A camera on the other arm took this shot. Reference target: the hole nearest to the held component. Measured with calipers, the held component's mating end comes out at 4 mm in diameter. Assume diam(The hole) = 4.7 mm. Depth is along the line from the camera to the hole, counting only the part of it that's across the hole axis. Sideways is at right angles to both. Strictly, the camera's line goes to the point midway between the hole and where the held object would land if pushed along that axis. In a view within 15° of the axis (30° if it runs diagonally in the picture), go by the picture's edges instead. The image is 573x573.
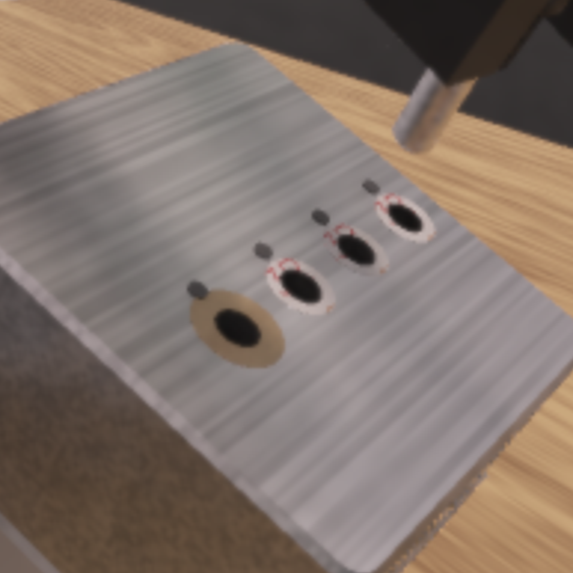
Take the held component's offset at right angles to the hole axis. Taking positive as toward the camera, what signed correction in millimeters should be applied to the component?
-2 mm
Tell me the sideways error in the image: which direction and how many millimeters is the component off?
Right, 1 mm
